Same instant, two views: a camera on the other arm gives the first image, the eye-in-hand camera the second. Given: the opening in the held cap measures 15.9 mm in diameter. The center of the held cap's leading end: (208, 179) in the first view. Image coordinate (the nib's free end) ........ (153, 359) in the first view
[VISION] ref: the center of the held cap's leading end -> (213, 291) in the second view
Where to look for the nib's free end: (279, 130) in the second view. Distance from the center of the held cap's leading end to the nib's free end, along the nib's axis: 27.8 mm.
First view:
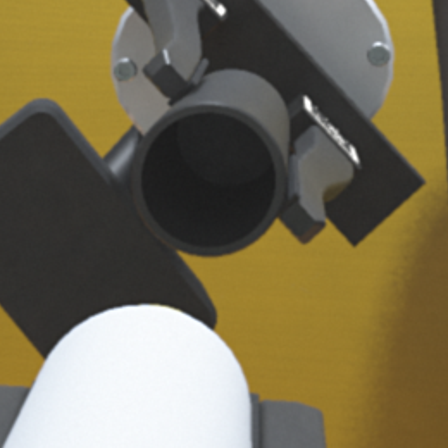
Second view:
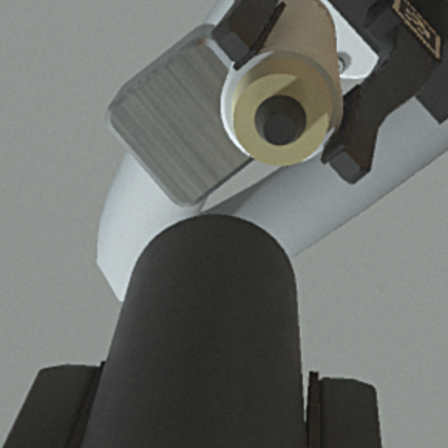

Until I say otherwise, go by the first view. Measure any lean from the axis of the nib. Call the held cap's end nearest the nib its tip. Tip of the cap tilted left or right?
Left
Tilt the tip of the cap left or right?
Right
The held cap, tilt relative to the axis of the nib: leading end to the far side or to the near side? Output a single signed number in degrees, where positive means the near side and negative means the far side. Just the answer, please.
0
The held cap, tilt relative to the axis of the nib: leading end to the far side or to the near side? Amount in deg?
0°
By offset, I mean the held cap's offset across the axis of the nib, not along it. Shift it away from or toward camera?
Away
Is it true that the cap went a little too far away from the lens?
No
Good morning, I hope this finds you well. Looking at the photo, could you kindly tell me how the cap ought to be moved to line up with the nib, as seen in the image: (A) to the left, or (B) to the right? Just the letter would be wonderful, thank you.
A
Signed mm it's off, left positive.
-2.1 mm
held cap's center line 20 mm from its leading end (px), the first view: (219, 154)
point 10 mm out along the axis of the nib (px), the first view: (160, 326)
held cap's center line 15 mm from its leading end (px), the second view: (205, 360)
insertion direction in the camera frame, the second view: [-0.06, -0.15, 0.99]
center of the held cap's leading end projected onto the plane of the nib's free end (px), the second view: (232, 207)
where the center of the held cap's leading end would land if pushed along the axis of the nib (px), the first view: (200, 234)
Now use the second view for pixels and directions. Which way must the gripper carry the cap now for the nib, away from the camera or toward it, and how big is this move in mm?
Toward the camera, 11.7 mm.
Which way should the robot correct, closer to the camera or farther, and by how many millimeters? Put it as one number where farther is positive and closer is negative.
-11.7 mm
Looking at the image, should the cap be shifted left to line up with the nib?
No
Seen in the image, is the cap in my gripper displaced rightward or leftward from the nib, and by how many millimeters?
Leftward, 4.5 mm
